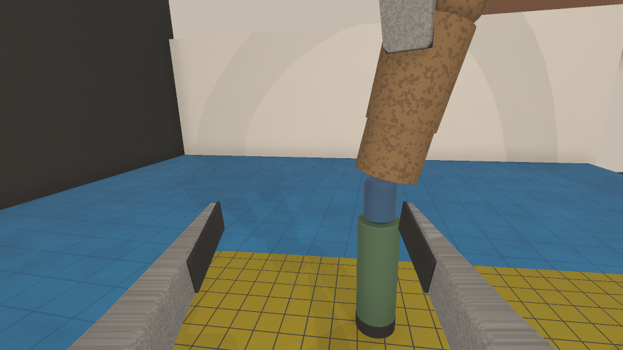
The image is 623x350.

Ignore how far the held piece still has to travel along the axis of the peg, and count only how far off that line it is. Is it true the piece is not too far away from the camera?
Yes

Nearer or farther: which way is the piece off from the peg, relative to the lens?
Nearer

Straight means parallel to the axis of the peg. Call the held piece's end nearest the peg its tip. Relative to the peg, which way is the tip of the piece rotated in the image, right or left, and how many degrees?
Left, 13.3 degrees

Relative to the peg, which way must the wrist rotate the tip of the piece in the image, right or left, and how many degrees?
Right, 13.3 degrees

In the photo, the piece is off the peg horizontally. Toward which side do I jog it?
The left side

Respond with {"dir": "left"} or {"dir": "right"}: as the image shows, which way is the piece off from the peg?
{"dir": "right"}

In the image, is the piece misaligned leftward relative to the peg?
No
